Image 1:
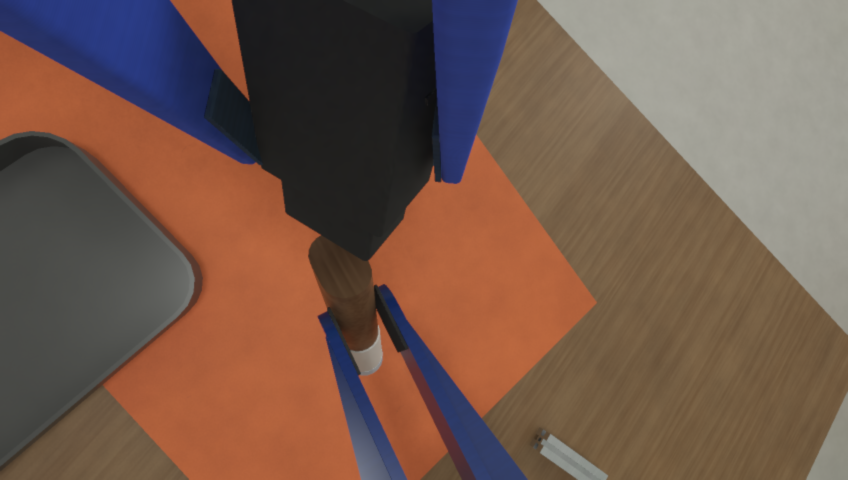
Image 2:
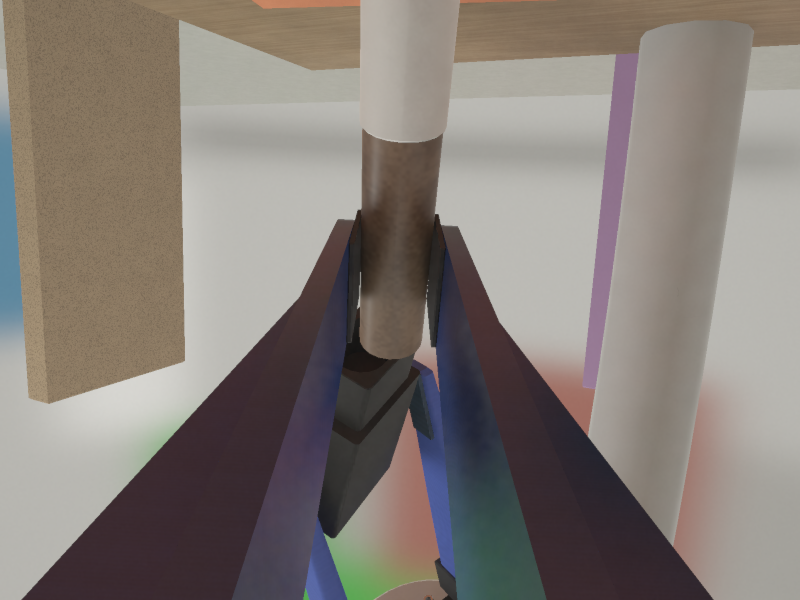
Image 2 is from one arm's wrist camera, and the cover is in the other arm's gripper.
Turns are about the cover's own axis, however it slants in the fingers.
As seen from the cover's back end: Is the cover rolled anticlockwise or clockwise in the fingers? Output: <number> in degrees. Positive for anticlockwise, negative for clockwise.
-23
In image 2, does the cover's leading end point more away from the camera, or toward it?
toward
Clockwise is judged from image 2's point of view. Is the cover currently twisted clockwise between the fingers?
no
